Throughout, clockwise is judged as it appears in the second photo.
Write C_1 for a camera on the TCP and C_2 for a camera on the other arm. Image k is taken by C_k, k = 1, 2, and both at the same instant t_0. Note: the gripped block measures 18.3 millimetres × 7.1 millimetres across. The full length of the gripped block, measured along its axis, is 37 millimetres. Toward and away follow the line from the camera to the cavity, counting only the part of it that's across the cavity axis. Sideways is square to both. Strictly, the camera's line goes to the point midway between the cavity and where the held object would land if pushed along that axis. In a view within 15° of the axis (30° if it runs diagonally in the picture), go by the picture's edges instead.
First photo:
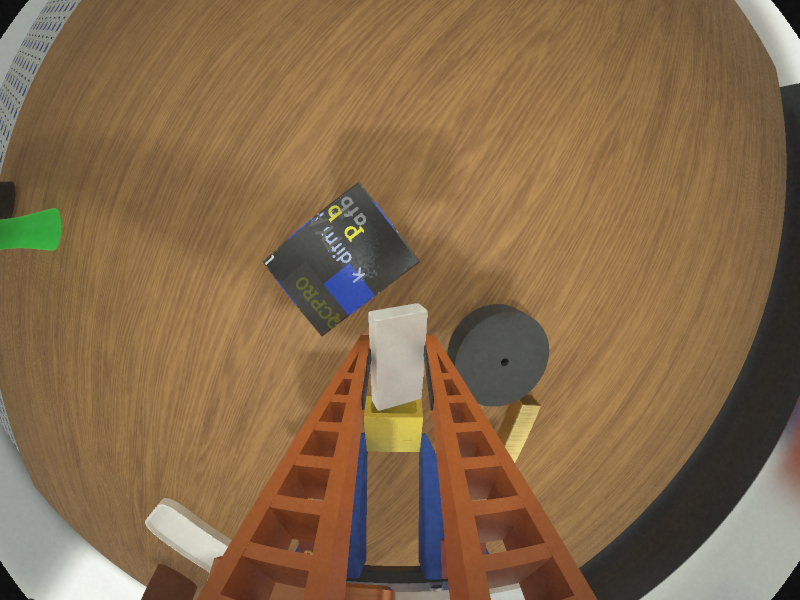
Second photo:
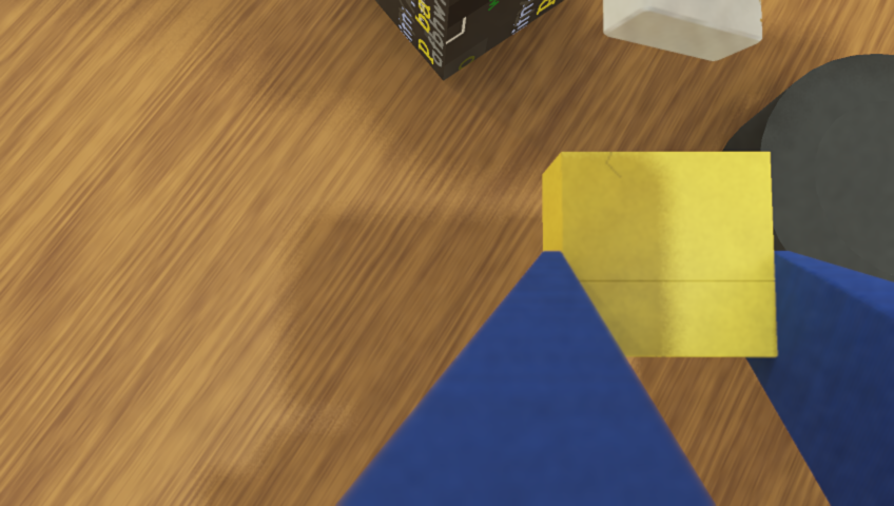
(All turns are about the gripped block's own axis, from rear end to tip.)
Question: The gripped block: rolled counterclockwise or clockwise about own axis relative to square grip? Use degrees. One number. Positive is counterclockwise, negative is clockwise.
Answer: -25
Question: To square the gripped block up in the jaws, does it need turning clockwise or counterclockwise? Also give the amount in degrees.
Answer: counterclockwise, 25 deg
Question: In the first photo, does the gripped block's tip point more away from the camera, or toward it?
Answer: away
